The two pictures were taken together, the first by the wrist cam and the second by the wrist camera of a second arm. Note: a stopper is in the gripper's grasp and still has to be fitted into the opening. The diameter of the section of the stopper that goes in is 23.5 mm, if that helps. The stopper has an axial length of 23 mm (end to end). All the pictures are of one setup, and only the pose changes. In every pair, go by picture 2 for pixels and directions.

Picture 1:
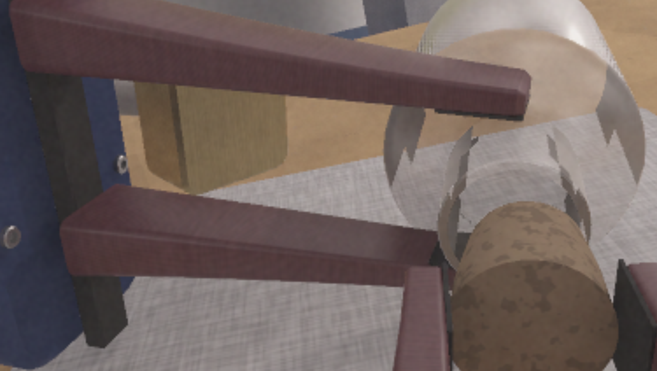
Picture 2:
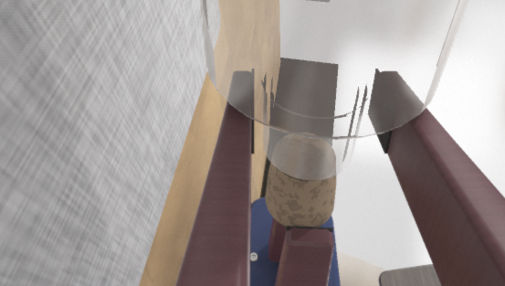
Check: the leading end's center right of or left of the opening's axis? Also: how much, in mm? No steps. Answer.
1 mm left
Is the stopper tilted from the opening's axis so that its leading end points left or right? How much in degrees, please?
0°
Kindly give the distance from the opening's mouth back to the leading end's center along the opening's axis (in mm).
8

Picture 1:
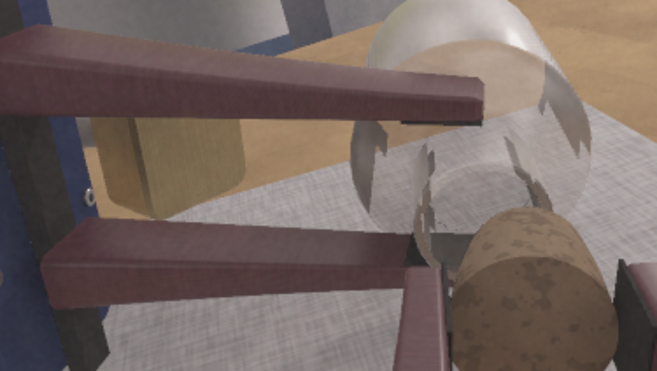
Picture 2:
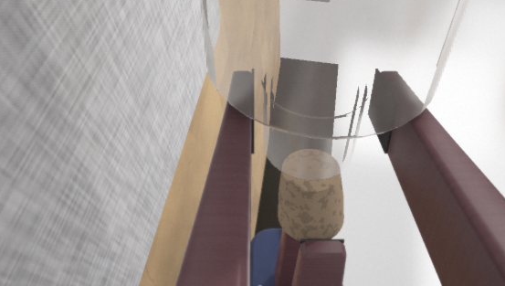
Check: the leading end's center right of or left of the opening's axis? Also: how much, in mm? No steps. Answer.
2 mm right
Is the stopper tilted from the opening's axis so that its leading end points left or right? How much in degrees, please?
5° left
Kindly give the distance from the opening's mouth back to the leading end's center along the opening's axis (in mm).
19

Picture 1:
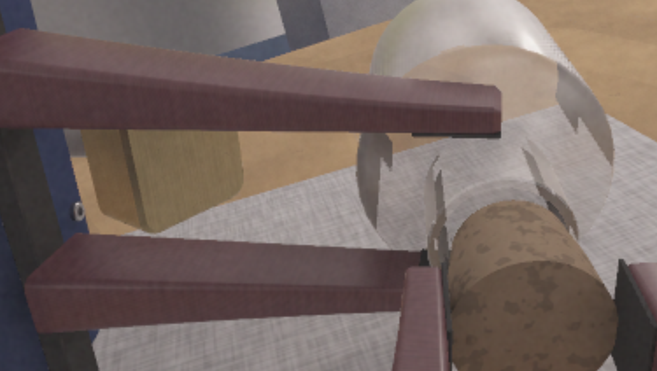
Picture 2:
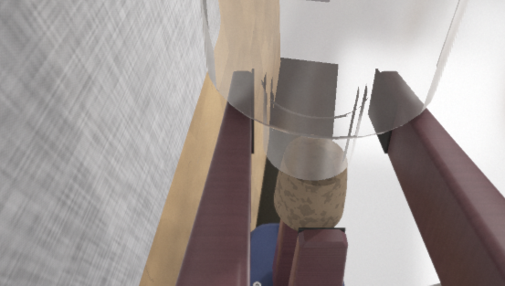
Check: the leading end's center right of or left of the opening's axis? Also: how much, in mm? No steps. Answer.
3 mm right
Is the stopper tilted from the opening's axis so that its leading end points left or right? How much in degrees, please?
1° right
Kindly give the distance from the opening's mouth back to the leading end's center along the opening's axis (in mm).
7
